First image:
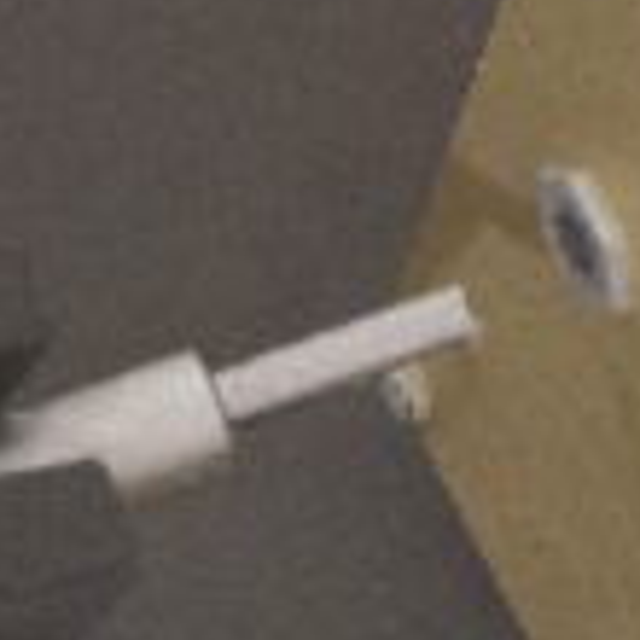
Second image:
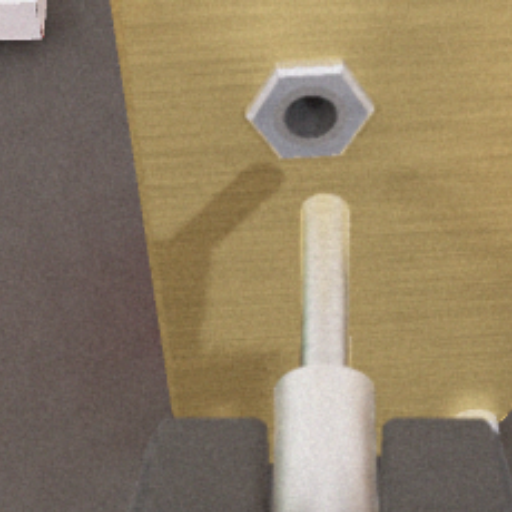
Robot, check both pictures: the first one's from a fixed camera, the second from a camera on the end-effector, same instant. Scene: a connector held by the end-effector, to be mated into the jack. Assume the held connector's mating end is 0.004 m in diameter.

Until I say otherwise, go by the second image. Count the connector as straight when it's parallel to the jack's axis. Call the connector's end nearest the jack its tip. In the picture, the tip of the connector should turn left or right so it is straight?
left

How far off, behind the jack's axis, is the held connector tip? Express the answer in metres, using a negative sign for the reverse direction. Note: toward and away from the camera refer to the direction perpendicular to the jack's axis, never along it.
0.0030

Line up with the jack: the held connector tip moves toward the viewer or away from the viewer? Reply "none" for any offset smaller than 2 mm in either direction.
Toward

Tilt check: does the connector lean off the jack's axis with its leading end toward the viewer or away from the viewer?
Toward
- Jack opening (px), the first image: [575, 243]
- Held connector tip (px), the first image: [471, 310]
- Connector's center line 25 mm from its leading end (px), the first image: [109, 444]
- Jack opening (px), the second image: [310, 116]
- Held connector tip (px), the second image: [325, 203]
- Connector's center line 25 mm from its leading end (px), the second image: [325, 471]
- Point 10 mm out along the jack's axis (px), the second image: [320, 200]
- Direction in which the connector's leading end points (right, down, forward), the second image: [0.00, -0.91, 0.41]
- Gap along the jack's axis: 0.0074 m
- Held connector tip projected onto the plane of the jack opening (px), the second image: [317, 143]
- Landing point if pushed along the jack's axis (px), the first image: [571, 269]
